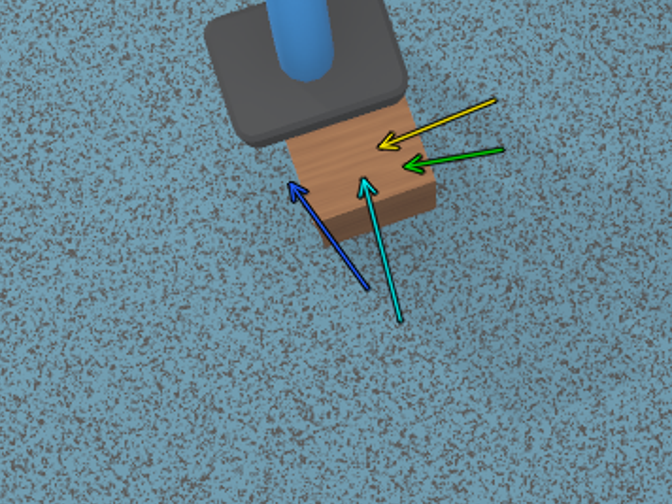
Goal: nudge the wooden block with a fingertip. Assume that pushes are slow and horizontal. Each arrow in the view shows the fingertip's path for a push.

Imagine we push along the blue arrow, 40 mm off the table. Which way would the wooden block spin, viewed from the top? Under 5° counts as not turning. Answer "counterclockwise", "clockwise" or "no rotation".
clockwise
